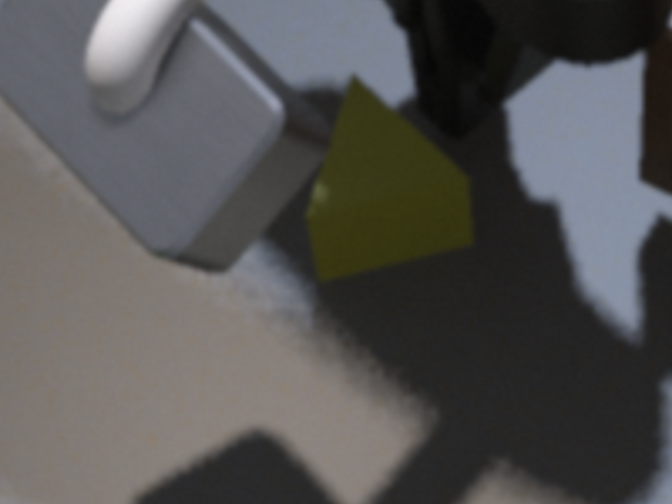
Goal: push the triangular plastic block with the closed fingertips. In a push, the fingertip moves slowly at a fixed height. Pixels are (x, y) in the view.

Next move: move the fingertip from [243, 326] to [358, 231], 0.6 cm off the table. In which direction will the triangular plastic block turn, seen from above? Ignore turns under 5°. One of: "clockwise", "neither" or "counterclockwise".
neither

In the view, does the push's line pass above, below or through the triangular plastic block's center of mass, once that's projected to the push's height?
Through it

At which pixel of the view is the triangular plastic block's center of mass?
[380, 188]

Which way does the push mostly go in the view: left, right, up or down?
right
